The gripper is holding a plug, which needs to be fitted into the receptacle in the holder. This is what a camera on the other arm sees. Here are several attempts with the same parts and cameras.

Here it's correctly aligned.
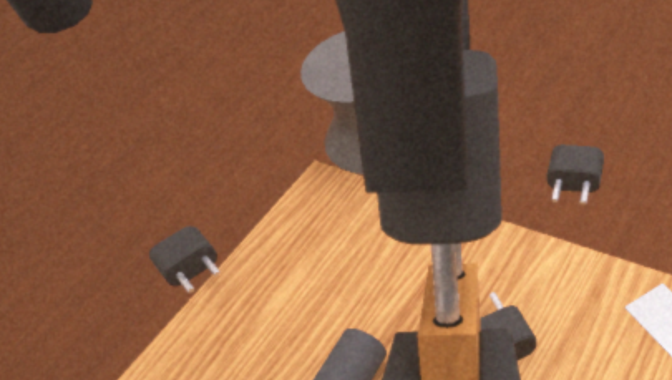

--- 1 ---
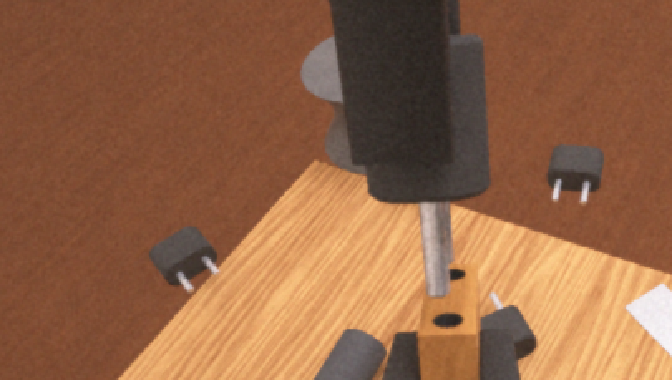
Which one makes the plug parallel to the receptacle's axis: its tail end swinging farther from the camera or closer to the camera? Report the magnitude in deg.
8.0 deg closer
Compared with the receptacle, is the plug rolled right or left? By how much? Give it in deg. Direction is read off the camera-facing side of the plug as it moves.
0.7 deg right
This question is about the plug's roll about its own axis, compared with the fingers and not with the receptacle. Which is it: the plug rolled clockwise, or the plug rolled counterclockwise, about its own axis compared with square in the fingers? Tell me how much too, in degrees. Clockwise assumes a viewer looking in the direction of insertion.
0.8 deg counterclockwise
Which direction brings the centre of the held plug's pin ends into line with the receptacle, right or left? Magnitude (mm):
1.5 mm right
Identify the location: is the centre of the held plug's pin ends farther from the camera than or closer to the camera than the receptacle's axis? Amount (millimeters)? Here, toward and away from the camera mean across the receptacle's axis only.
1.6 mm closer
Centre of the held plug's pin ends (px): (441, 277)

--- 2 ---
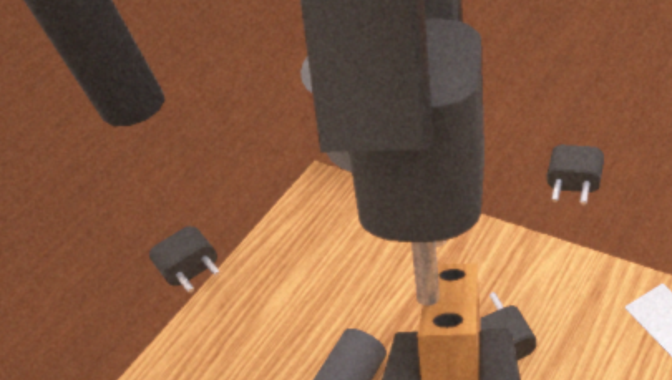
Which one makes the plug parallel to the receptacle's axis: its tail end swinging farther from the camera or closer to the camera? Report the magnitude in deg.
11.0 deg farther
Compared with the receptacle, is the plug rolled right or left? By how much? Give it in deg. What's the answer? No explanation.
2.0 deg left
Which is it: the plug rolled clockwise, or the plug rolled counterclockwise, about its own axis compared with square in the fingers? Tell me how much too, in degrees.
2.8 deg counterclockwise
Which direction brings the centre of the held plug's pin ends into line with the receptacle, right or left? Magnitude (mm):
3.1 mm right
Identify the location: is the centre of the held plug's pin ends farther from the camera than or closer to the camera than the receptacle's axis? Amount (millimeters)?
3.9 mm farther
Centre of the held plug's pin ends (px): (432, 269)

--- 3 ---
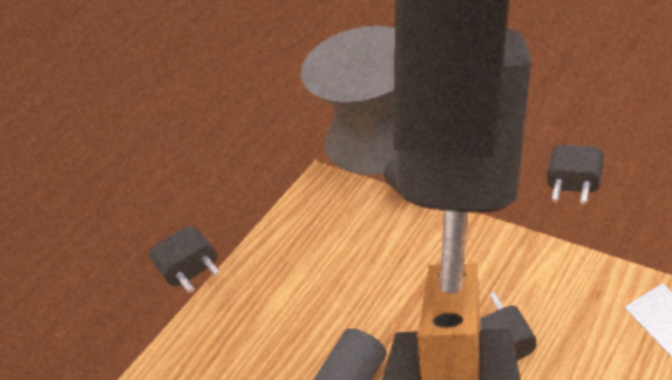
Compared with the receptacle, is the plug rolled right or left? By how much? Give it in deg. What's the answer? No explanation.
0.0 deg
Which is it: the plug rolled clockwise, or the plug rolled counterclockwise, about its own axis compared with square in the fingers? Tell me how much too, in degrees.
0.0 deg
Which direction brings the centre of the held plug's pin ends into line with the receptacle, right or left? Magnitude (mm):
0.9 mm left
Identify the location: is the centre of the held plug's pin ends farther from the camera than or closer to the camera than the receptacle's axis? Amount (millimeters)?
2.9 mm farther
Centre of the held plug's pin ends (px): (452, 267)

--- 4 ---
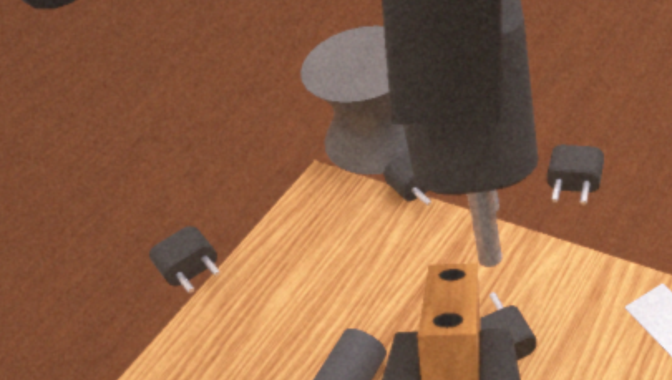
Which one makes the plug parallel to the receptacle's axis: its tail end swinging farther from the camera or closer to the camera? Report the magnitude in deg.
8.2 deg farther
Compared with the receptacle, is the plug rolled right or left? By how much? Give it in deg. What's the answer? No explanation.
0.0 deg
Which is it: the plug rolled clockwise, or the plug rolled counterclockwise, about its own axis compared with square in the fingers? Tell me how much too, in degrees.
0.4 deg clockwise
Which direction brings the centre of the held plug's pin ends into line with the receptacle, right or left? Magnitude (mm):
8.3 mm left
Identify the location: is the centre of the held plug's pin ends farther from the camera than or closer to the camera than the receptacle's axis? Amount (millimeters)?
2.1 mm farther
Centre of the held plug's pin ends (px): (489, 235)

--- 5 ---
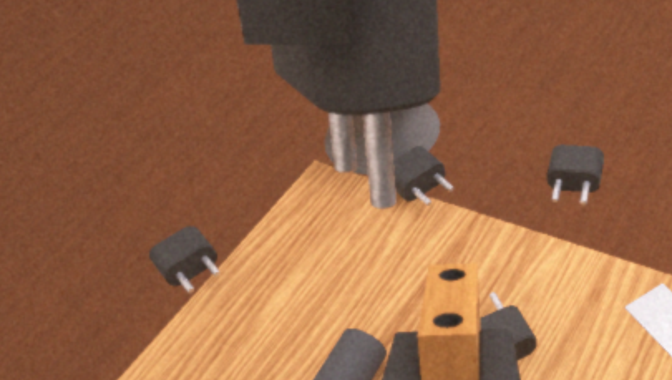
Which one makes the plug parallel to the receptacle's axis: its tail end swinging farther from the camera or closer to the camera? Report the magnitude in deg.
3.3 deg farther
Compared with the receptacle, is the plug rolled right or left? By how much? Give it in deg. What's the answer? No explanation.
28.7 deg right
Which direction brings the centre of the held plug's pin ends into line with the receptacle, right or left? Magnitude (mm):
14.3 mm right
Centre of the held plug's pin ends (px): (363, 186)

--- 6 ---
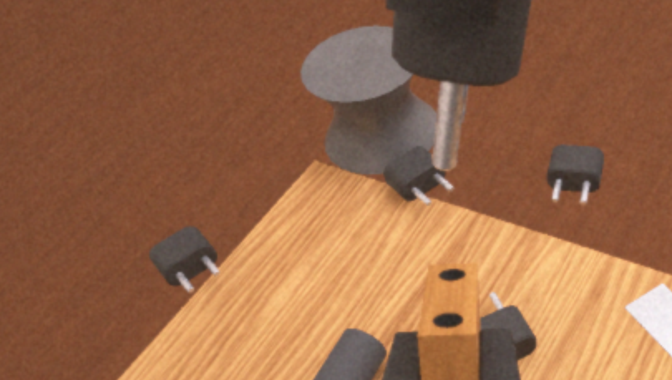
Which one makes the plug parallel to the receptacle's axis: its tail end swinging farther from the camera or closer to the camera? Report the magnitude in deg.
10.4 deg farther
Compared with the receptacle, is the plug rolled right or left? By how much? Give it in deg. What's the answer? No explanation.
2.4 deg left
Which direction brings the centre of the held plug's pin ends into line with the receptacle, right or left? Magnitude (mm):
1.5 mm left
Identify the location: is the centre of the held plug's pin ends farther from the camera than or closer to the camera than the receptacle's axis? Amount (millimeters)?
7.5 mm farther
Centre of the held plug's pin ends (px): (448, 142)

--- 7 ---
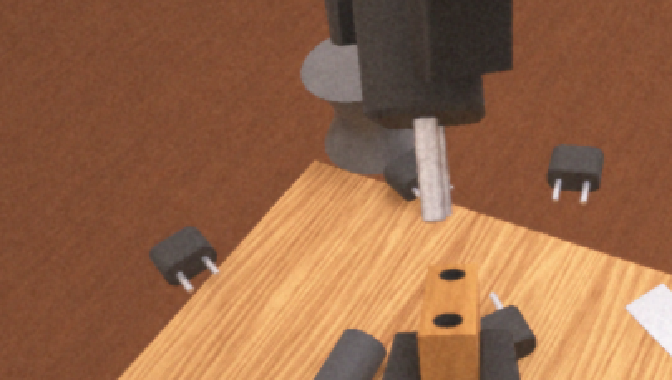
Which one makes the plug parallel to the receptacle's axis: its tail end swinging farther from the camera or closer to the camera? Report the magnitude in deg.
19.4 deg closer
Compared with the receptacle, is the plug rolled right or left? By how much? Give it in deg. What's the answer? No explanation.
0.5 deg right
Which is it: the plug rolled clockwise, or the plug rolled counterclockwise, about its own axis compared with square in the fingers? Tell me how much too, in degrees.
28.1 deg clockwise
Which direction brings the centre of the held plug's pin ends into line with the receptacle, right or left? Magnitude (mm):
1.2 mm right
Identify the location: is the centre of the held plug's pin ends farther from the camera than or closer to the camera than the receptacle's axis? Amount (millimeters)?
2.7 mm farther
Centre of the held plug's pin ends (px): (438, 219)
